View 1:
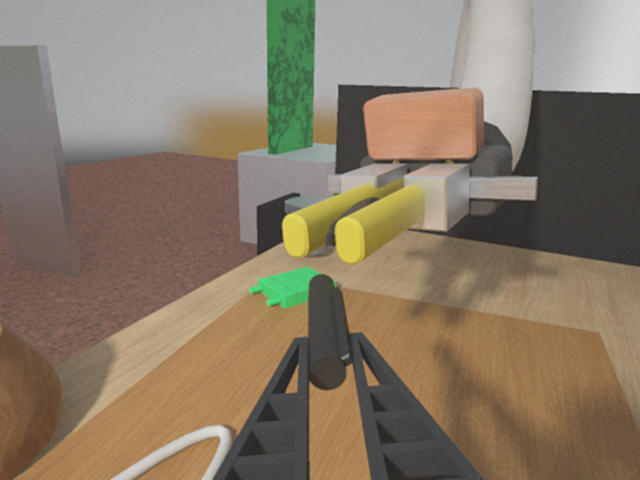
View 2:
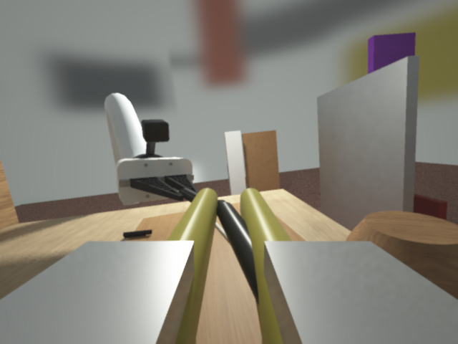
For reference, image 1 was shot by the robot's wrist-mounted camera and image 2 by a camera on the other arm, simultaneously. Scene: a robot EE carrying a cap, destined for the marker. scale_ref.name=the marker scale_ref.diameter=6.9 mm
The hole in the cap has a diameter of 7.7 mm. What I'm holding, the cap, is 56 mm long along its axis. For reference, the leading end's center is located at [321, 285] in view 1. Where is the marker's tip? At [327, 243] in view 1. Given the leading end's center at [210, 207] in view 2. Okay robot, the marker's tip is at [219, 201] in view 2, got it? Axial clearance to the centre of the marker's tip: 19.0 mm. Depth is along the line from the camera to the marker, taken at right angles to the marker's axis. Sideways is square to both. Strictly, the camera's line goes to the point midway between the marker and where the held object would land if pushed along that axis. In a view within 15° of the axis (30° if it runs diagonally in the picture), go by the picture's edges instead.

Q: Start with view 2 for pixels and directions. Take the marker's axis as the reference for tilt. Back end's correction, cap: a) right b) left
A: a
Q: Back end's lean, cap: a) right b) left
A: b
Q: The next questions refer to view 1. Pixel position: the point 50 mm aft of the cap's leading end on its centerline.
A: [326, 360]
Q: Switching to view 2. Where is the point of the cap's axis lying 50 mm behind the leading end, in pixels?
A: [186, 194]
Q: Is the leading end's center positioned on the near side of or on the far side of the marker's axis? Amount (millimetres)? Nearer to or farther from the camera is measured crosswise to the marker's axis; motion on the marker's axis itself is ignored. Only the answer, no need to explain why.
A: Far side, 7.9 mm
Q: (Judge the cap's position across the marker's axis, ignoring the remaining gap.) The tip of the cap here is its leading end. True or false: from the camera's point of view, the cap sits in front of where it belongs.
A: False
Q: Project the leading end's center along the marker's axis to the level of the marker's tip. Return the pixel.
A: [214, 216]
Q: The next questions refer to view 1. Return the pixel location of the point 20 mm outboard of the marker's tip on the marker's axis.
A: [310, 260]
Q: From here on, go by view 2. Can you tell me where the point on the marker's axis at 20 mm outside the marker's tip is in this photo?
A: [214, 193]
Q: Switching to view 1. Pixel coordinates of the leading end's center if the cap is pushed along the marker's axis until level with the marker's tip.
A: [336, 268]
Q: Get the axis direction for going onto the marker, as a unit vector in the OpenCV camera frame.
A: [0.31, -0.29, 0.91]
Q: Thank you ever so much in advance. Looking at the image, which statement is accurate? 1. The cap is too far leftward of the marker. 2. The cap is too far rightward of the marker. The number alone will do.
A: 2
